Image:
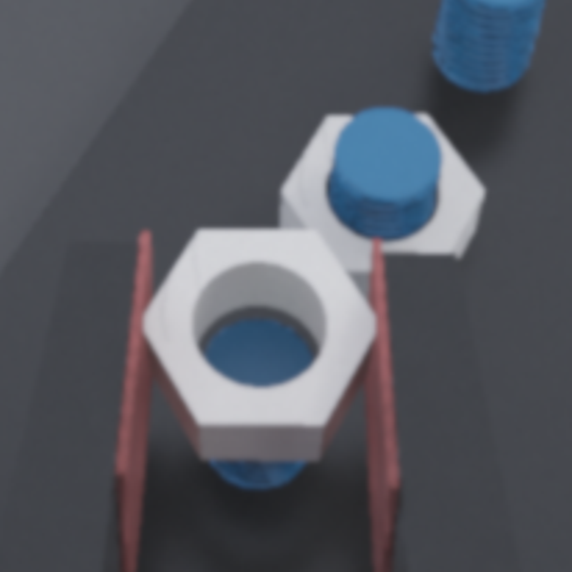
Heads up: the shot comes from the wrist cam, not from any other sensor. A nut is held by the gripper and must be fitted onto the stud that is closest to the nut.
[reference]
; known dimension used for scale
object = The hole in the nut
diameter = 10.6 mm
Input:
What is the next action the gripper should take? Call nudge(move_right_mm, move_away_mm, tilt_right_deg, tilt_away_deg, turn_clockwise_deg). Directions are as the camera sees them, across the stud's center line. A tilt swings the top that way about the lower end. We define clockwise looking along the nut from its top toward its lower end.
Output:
nudge(0.0, 0.0, 0, 0, 0)
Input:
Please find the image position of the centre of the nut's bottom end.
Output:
[258, 365]
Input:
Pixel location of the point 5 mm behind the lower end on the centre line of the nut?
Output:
[258, 341]
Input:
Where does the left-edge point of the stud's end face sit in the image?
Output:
[200, 369]
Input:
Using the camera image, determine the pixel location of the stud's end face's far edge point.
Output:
[259, 317]
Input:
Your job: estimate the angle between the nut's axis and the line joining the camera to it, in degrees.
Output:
22
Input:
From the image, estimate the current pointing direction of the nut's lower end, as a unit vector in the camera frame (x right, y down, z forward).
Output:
[0.08, 0.56, 0.83]
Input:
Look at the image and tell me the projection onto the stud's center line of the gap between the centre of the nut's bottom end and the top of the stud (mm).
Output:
1.4
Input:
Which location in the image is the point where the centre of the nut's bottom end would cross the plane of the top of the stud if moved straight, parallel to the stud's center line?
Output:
[258, 371]
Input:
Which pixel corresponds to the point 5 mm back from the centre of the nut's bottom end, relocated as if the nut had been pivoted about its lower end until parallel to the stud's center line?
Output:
[258, 341]
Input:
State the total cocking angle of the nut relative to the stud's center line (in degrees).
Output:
0
